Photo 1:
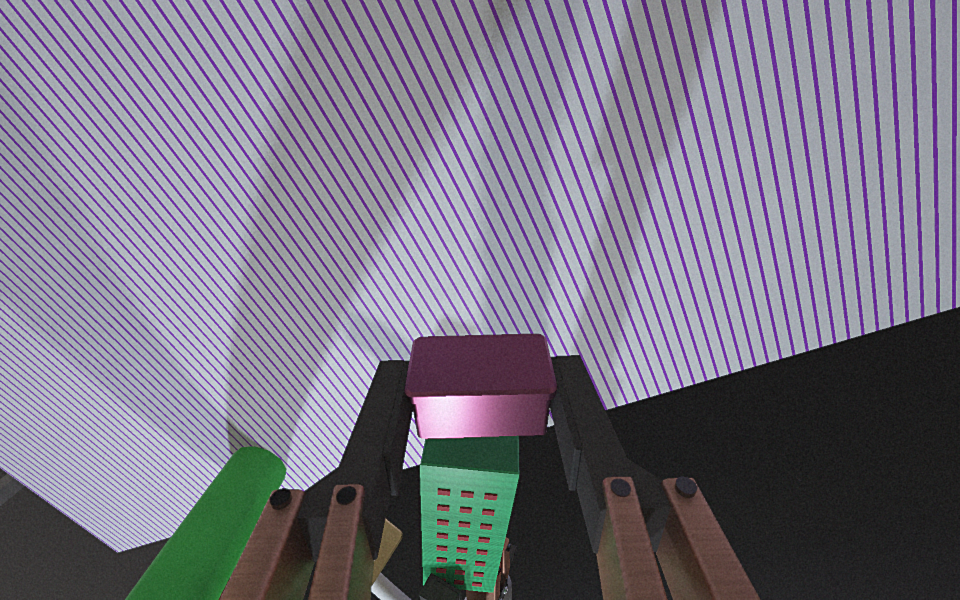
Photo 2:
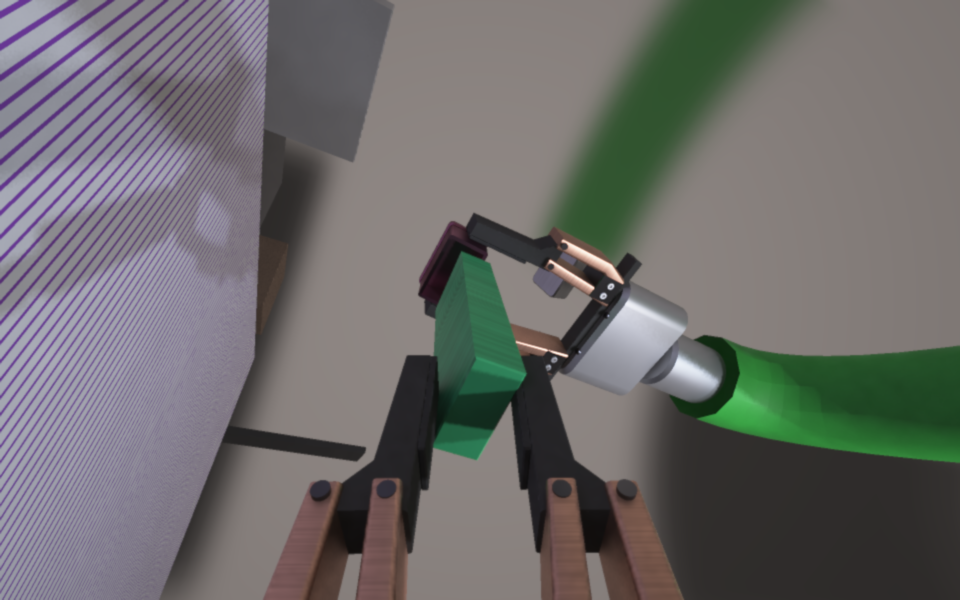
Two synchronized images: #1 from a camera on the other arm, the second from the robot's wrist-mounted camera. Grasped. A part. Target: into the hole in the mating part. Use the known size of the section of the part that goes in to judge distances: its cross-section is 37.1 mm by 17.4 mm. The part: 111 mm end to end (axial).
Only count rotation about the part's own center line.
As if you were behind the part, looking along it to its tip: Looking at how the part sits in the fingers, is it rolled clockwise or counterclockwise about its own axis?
Clockwise
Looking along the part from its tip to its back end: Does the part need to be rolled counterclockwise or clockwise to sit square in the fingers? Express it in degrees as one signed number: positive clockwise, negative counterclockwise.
24
